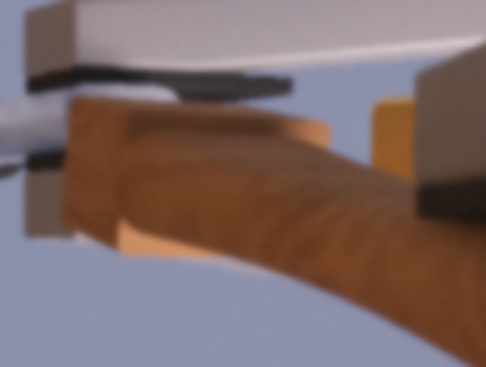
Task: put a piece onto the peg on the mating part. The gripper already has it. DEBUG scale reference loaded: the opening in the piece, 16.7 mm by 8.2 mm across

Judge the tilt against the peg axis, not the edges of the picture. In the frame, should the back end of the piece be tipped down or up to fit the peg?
up

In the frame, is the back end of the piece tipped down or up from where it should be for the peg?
down

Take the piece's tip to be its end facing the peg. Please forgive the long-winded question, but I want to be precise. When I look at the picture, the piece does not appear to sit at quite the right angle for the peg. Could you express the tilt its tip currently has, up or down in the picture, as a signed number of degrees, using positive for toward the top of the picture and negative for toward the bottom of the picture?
+9°

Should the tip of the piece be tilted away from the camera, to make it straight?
No

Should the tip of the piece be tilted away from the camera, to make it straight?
No

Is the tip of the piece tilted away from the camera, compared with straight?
Yes

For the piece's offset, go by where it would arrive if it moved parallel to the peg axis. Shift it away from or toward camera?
Away

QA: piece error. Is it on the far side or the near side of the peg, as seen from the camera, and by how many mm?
Near side, 0.9 mm

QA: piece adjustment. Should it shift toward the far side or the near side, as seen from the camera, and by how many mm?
Far side, 0.9 mm

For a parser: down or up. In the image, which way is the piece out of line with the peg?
down

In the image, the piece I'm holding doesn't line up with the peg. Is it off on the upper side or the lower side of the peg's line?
lower
